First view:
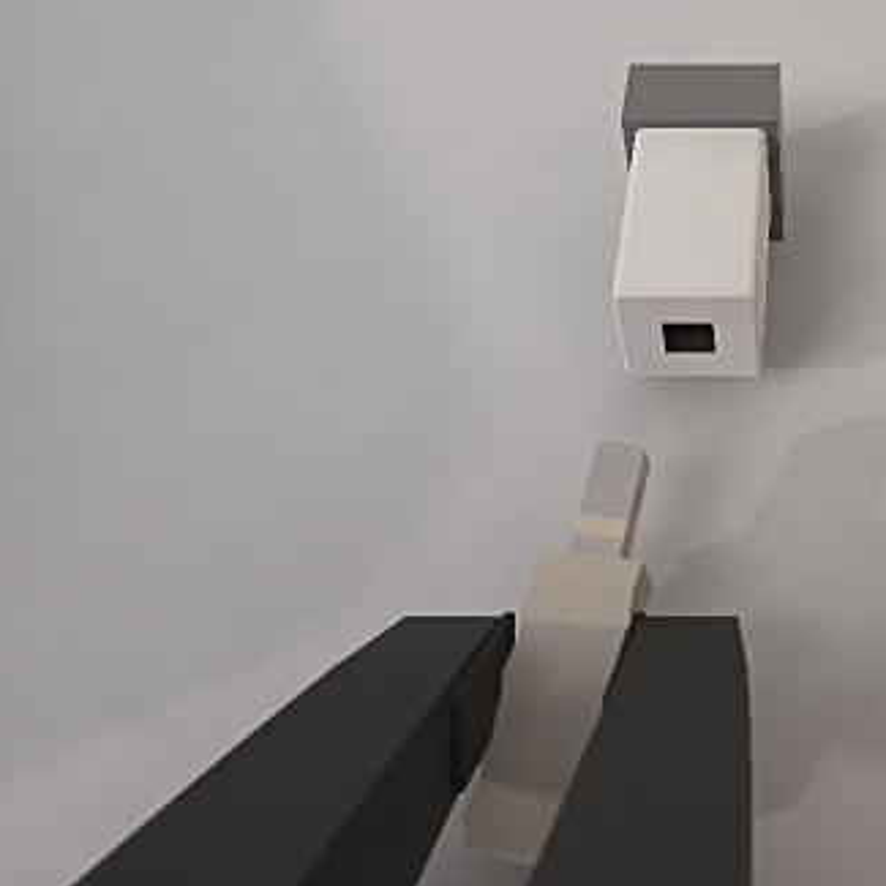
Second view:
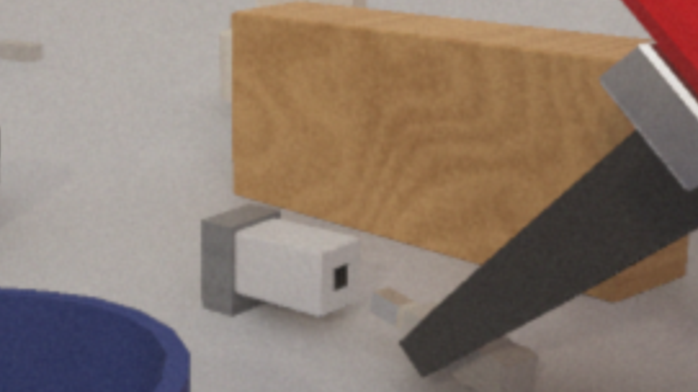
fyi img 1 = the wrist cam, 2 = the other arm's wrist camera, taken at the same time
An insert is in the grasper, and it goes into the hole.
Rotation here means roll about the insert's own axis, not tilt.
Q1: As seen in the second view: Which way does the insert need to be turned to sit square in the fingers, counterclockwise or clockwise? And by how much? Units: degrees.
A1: Clockwise, 1°
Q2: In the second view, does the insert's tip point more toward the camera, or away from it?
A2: Away
